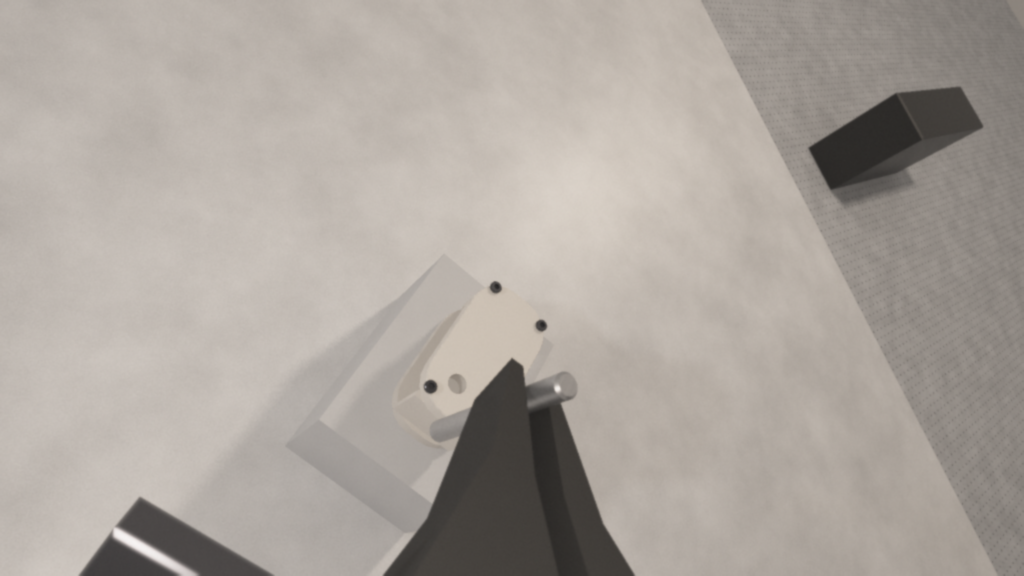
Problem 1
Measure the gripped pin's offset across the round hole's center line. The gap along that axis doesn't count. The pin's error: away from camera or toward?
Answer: Toward the camera.
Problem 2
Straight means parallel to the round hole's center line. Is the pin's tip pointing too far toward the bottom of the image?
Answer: No
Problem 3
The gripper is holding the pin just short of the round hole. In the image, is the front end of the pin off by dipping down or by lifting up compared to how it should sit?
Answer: up
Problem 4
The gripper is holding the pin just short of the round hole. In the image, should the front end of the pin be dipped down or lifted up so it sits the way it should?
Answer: down
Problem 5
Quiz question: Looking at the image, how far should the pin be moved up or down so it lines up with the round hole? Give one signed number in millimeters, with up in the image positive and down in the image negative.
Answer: +11.9 mm
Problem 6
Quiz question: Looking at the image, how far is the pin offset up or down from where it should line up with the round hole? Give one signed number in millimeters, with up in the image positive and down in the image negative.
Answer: -11.9 mm
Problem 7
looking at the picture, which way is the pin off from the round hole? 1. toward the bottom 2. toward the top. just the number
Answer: 1
